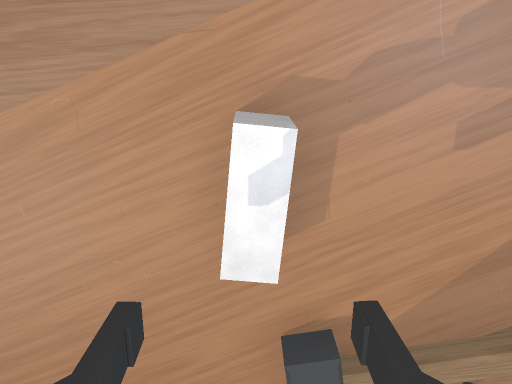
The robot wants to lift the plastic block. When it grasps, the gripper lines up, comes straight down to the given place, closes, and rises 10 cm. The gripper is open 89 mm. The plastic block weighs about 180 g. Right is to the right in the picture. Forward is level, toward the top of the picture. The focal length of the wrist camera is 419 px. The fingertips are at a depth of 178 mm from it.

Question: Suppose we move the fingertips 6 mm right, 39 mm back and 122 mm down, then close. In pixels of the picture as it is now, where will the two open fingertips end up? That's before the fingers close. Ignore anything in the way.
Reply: [195, 267] and [316, 267]

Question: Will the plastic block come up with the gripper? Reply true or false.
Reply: false

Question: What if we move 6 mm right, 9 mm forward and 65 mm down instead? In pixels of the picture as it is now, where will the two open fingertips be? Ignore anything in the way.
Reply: [179, 238] and [336, 238]

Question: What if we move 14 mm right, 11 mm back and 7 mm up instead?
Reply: [174, 351] and [386, 350]
